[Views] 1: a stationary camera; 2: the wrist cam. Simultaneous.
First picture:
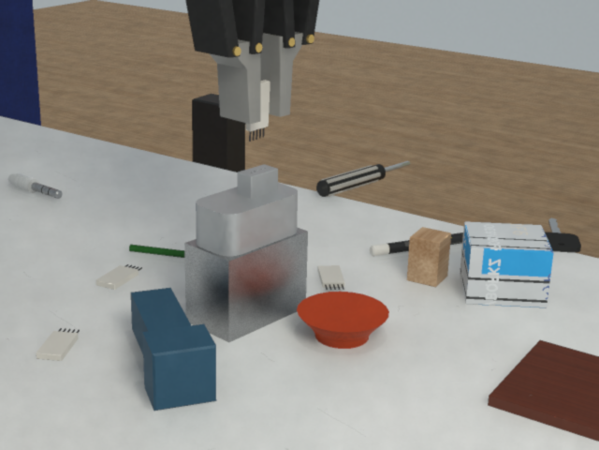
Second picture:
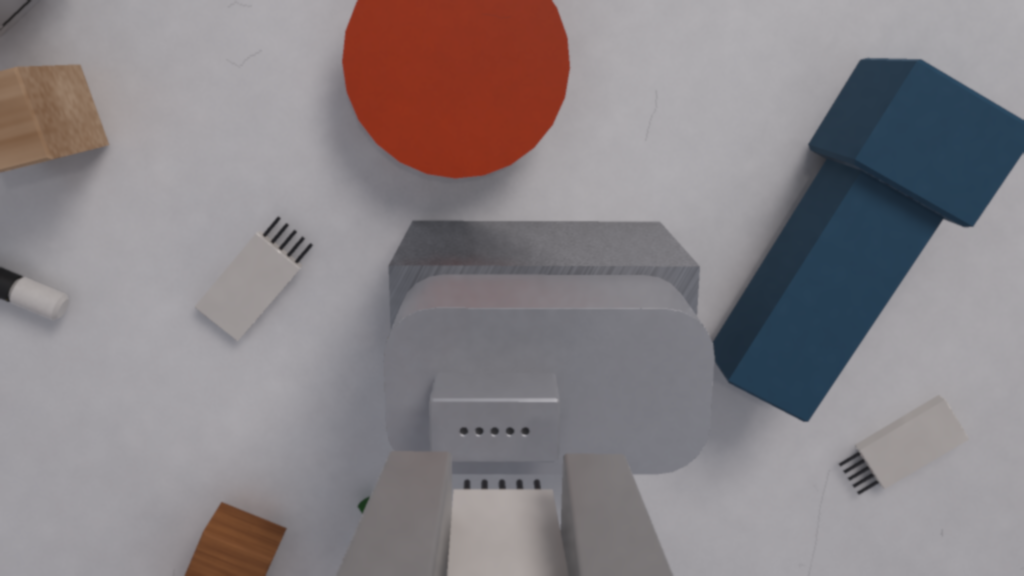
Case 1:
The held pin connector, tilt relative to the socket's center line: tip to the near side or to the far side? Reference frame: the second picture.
far side
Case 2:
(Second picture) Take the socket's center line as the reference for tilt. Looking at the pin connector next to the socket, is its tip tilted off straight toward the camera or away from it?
Its tip is tilted off away from the camera.
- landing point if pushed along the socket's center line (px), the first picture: (256, 170)
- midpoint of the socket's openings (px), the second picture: (494, 431)
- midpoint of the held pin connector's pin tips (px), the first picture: (256, 139)
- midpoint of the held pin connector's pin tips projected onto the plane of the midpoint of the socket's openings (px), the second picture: (502, 431)
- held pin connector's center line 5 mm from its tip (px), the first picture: (256, 130)
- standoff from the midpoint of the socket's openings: 18 mm
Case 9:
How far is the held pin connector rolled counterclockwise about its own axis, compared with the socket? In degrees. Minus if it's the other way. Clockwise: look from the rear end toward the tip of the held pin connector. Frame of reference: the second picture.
-1
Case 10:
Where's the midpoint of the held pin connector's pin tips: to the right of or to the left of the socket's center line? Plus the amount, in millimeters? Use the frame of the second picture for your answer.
right, 1 mm
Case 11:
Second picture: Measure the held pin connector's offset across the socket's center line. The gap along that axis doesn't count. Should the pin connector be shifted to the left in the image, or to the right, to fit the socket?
It should be shifted to the left.
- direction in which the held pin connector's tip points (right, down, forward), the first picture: [-0.05, 0.91, 0.42]
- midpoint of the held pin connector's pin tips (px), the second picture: (502, 482)
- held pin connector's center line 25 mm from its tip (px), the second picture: (506, 568)
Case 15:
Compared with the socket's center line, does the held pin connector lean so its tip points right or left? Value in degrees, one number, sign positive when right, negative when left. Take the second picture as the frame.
-1
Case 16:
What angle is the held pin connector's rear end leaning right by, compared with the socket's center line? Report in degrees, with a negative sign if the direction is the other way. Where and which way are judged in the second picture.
1
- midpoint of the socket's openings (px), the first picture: (257, 170)
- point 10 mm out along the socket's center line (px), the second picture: (493, 458)
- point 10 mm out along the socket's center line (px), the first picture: (258, 153)
